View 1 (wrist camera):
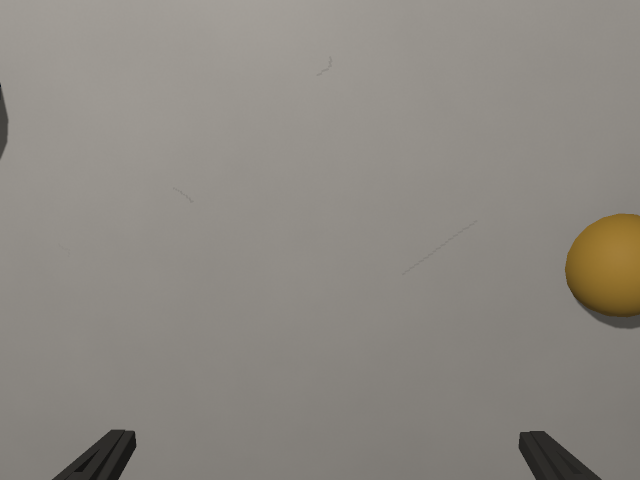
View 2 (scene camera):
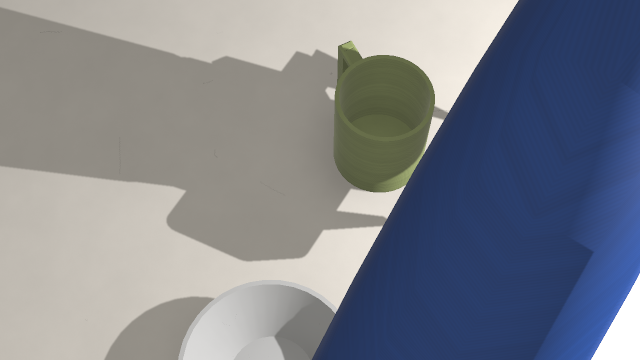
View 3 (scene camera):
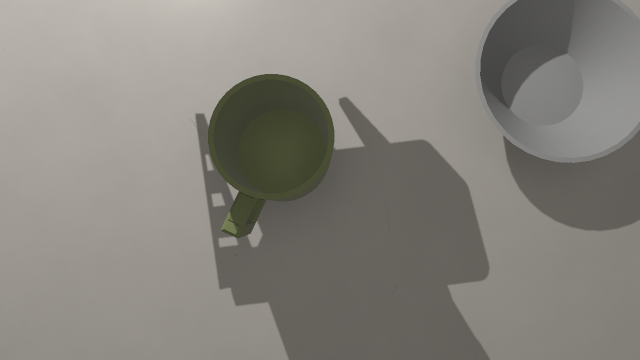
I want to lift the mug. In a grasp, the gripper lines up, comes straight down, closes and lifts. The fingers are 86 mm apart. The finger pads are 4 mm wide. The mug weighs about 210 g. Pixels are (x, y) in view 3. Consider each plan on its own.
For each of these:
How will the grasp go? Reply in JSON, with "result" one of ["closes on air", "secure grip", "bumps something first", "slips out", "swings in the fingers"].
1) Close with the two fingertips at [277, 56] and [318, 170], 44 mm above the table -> {"result": "bumps something first"}
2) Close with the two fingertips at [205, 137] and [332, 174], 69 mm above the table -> {"result": "secure grip"}
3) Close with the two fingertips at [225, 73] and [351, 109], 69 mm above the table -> {"result": "slips out"}
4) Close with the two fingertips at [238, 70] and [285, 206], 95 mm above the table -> {"result": "closes on air"}
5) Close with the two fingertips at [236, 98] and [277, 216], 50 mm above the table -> {"result": "secure grip"}
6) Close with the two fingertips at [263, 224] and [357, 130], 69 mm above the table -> {"result": "slips out"}
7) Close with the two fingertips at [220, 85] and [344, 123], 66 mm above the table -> {"result": "slips out"}
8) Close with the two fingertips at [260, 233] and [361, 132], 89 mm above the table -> {"result": "slips out"}
